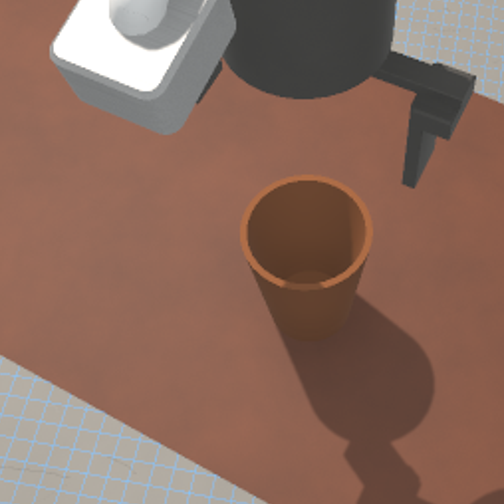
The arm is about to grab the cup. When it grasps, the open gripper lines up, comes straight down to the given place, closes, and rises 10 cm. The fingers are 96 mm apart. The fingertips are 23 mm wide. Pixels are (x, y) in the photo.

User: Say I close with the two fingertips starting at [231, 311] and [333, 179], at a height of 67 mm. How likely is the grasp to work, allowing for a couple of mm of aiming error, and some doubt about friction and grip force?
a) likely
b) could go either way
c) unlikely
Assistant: a
